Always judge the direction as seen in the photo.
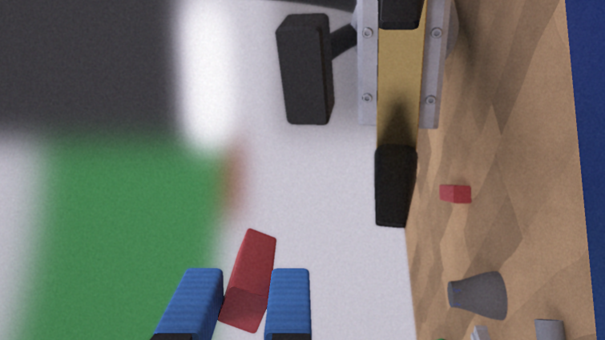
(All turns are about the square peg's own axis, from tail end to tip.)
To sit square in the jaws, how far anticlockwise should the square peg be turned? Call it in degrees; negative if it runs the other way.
22
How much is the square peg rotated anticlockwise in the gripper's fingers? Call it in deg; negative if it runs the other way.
-22
